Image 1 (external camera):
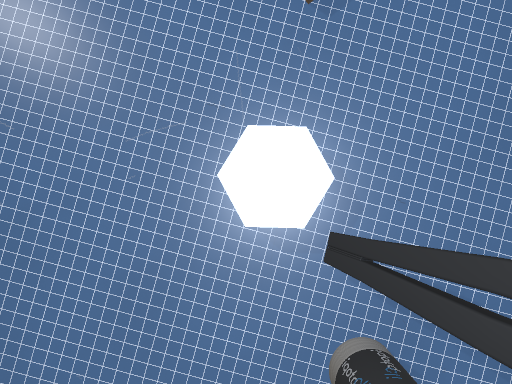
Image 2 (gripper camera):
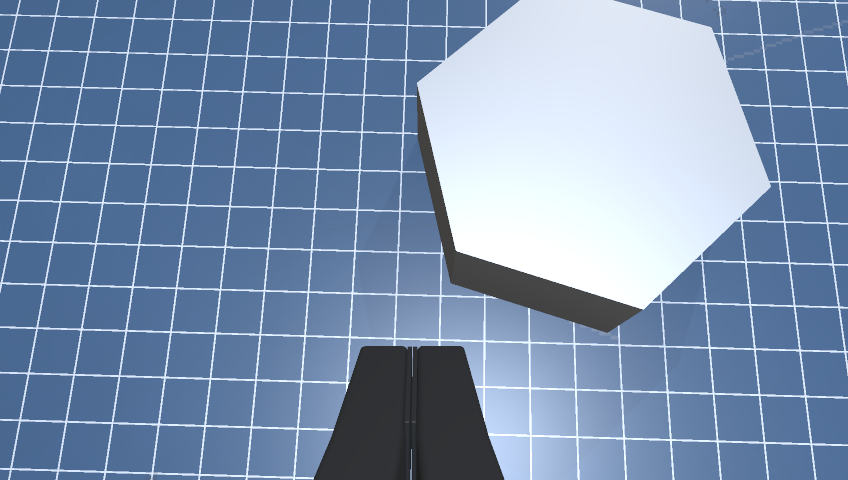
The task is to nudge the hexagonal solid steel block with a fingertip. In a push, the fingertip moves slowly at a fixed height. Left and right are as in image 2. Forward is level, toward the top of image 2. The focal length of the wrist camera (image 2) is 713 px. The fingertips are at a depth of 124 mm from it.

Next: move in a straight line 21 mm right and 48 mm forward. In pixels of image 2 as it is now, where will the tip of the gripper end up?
(523, 123)

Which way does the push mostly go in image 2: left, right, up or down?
up

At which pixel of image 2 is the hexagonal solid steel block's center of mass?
(576, 160)

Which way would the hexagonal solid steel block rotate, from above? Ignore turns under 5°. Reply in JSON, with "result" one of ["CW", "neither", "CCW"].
{"result": "CW"}

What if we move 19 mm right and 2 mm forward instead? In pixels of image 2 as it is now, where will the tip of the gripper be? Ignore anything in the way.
(523, 365)

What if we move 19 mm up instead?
(410, 363)
